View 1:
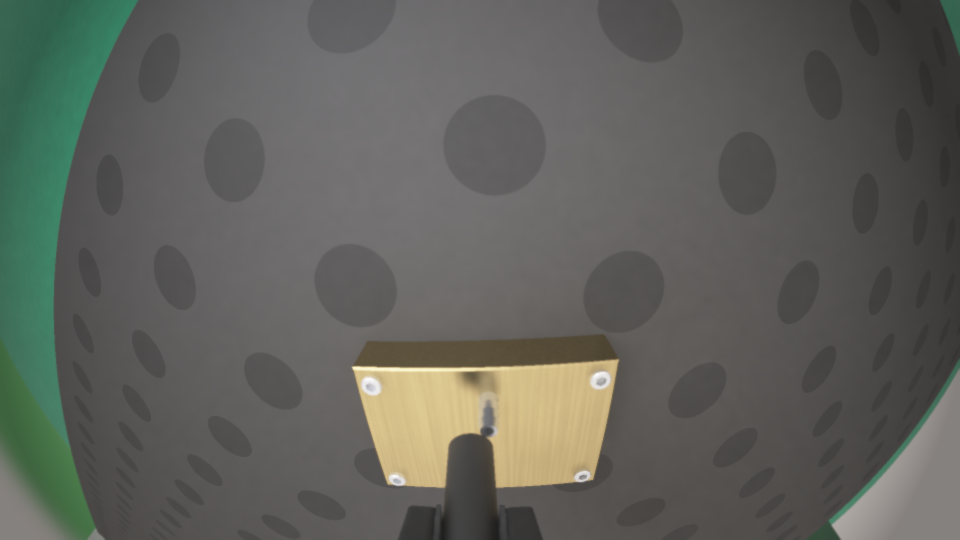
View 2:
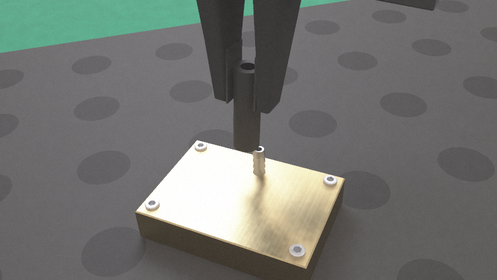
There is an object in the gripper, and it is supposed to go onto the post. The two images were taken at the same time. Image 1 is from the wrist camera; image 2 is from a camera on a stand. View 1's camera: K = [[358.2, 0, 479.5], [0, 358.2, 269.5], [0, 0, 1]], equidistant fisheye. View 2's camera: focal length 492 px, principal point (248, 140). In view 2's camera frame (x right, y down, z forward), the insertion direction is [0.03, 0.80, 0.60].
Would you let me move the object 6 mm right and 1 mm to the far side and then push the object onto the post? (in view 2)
Not yet. Tilt the object's back end 3° left, pivoting on its leading end. Then make that move, and push it straight on.
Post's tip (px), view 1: (488, 431)
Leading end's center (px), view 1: (470, 448)
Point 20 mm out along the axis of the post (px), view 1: (488, 492)
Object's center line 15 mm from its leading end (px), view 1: (470, 492)
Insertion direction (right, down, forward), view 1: [0.02, -0.32, 0.95]
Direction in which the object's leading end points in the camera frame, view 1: [-0.02, -0.28, 0.96]
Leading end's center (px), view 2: (246, 144)
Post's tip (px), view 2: (258, 149)
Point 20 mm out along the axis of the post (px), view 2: (258, 112)
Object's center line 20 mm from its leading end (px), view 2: (247, 106)
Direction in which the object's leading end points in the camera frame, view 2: [-0.02, 0.81, 0.59]
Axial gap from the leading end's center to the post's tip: 3 mm
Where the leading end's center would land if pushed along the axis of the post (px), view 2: (246, 150)
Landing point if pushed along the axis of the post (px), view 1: (471, 439)

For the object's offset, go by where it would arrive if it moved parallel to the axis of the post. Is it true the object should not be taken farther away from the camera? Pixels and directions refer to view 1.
Yes

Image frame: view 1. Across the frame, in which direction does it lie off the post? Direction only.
left

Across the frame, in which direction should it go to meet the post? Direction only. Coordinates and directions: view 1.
right

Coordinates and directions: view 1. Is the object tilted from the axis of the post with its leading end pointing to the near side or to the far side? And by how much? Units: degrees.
2° to the far side
